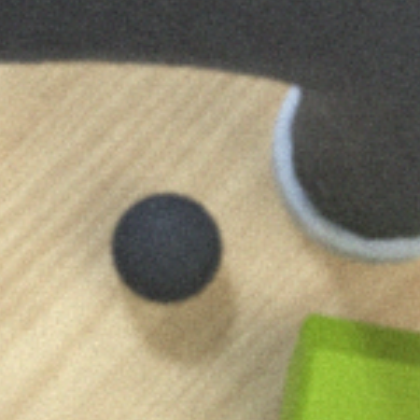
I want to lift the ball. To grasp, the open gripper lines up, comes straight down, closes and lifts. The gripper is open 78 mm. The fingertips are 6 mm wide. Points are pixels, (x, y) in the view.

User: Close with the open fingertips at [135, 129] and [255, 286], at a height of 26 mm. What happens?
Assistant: It slips out as the fingers close.
